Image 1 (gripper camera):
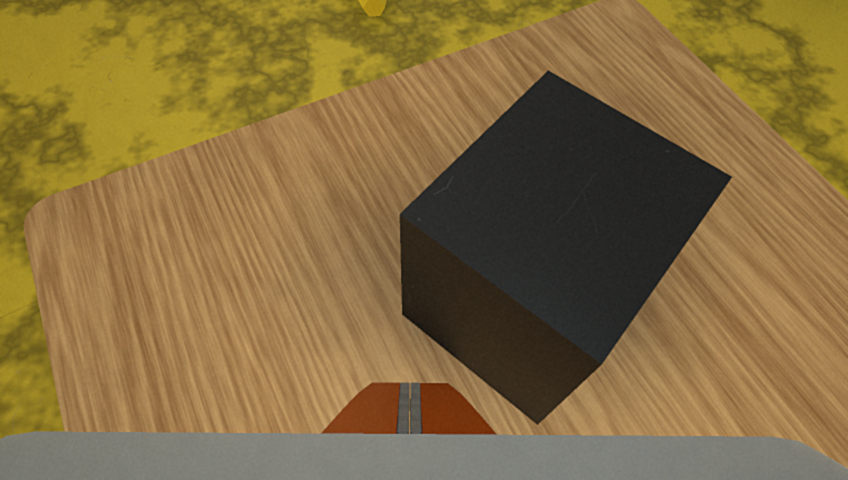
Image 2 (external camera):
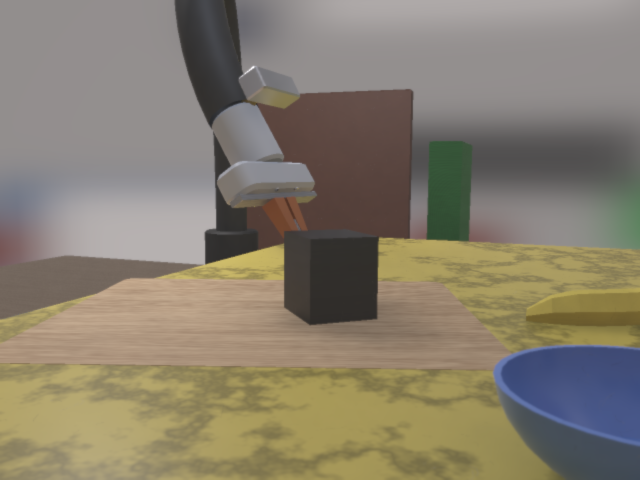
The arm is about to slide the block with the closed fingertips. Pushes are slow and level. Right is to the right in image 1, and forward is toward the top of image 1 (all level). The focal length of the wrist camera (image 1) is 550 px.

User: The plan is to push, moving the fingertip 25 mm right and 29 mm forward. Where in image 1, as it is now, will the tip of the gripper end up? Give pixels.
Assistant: (502, 296)

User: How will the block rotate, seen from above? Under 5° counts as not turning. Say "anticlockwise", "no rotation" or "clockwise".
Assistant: no rotation
